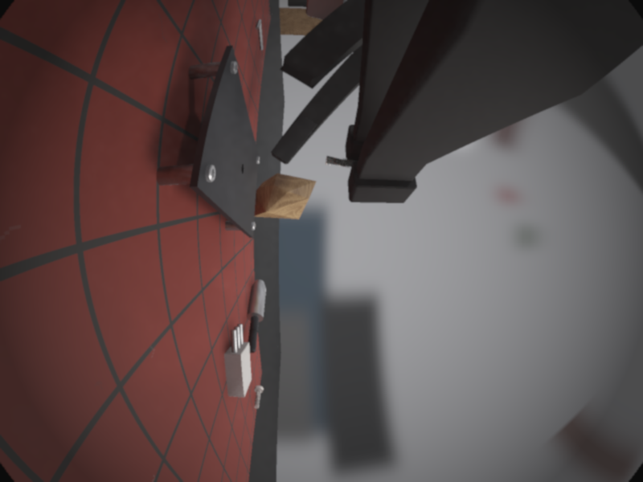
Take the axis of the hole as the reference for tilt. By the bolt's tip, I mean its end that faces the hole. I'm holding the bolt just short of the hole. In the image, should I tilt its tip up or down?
Down

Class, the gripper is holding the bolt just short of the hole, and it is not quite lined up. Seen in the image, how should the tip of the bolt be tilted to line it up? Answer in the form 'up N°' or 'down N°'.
down 5°

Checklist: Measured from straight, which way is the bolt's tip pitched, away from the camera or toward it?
The tip is pitched 11° away from the camera.

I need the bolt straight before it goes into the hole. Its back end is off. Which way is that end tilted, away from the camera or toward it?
Toward the camera.

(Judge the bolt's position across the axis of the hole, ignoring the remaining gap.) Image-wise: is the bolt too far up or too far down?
Too far up

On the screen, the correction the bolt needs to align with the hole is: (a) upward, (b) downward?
(b) downward

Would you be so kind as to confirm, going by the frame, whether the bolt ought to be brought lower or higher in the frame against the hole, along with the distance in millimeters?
Lower, 4.2 mm
